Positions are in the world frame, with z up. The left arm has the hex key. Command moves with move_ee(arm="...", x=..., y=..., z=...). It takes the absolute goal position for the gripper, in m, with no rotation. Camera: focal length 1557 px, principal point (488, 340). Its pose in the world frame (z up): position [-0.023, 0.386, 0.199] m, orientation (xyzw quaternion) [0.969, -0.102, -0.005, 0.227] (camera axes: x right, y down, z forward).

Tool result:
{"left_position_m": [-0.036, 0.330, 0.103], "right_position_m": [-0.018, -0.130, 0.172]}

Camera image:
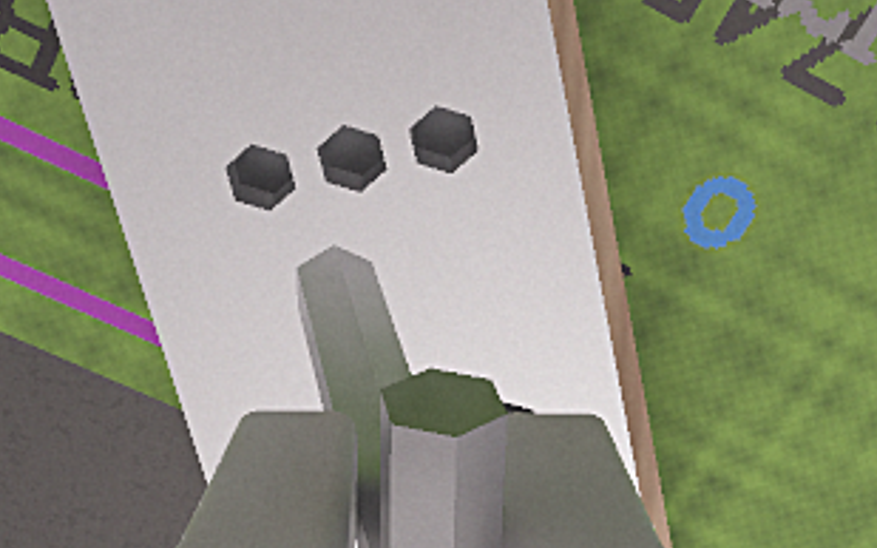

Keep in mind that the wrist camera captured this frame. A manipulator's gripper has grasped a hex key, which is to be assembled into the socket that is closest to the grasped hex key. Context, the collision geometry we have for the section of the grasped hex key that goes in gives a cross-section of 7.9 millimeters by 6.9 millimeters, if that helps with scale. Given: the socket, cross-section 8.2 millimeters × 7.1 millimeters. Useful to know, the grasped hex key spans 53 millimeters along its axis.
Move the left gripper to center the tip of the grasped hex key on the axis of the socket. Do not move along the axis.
move_ee(arm="left", x=-0.036, y=0.329, z=0.103)
